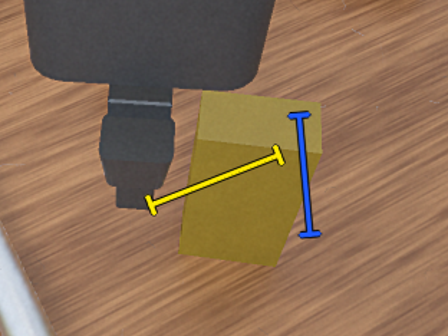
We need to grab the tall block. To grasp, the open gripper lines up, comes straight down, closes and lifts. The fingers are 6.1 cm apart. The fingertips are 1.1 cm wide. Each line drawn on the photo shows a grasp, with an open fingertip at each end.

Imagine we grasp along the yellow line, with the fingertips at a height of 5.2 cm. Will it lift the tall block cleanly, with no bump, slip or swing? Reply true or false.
false
